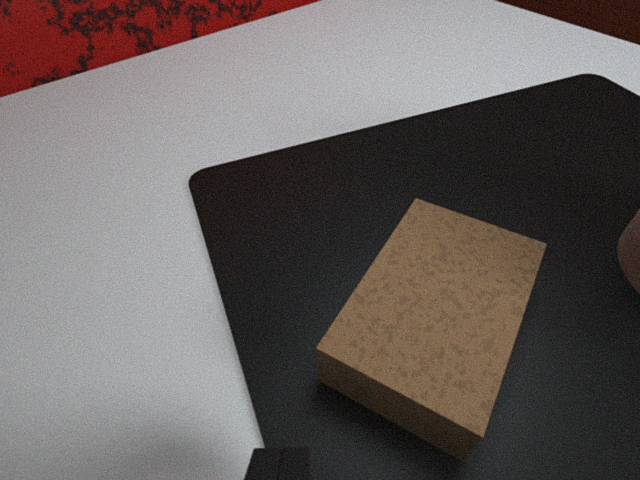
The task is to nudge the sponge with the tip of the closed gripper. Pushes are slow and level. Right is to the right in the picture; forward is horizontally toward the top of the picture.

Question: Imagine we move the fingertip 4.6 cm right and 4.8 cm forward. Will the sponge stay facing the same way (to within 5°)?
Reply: Yes

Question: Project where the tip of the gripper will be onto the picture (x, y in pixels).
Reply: (404, 342)

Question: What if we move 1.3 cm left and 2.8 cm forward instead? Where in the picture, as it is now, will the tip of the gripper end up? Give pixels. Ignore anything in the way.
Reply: (253, 391)

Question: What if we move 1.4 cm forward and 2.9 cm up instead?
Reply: (277, 397)

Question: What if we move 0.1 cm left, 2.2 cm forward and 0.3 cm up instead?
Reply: (283, 404)
